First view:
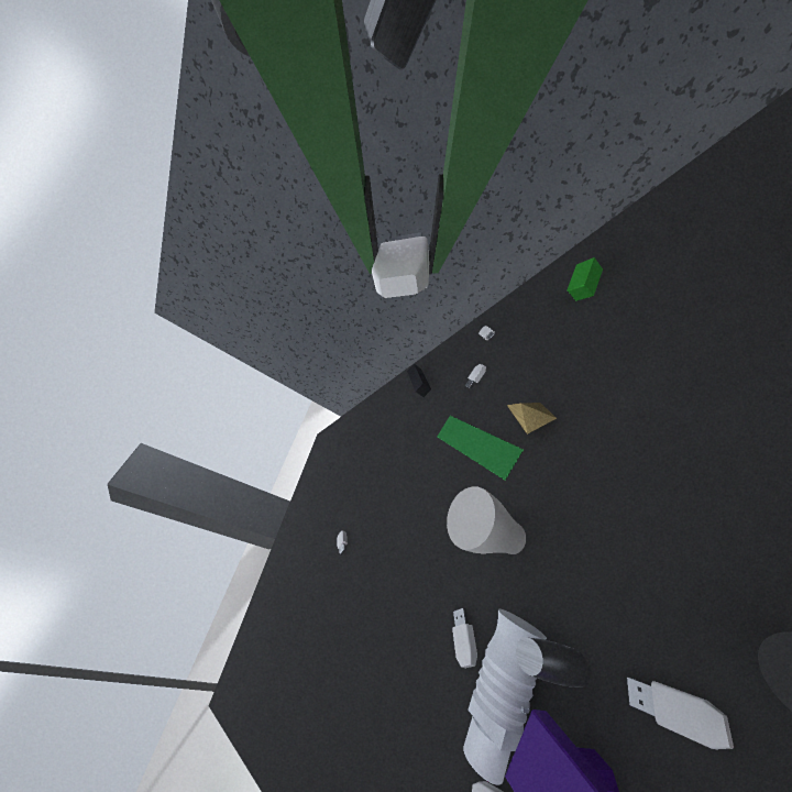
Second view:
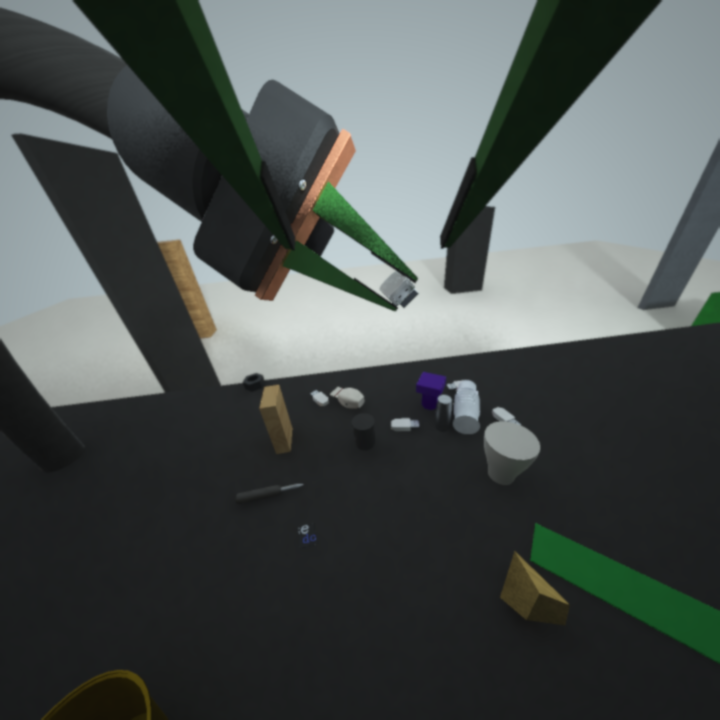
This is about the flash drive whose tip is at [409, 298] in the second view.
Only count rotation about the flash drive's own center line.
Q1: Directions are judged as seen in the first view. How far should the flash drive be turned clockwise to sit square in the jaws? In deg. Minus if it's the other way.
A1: 9.3
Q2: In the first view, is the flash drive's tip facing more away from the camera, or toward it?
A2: Away
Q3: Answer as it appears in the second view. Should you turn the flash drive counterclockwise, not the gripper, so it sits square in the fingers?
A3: Yes
